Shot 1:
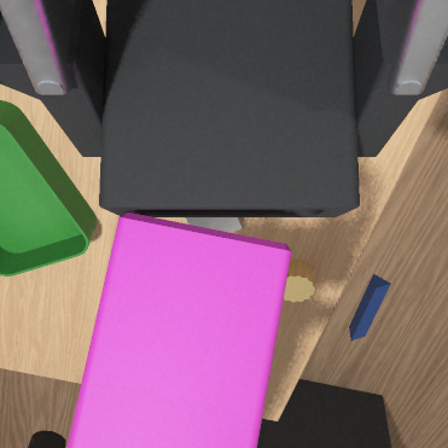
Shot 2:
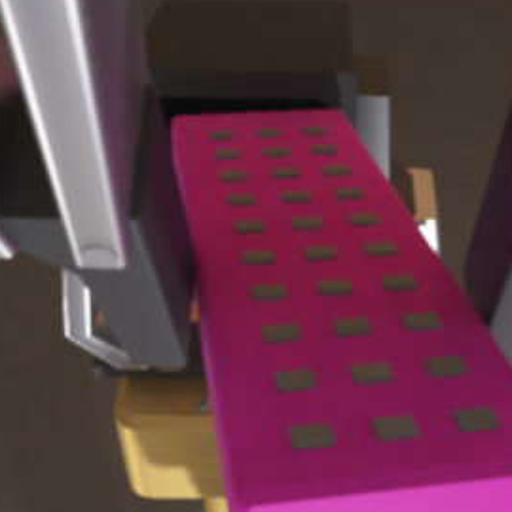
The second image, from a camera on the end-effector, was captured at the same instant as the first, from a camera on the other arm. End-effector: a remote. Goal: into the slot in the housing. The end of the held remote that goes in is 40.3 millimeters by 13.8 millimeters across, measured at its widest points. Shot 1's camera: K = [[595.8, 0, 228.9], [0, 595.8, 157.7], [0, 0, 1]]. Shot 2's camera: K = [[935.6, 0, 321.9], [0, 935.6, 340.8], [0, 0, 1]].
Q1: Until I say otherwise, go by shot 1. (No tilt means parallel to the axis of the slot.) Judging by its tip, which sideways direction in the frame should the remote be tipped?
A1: Left
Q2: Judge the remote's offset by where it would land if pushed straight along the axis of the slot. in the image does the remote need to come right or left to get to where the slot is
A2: right
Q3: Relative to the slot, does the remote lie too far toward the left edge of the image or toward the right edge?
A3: It lies too far toward the left edge.
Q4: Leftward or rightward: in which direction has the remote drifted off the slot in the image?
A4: Leftward
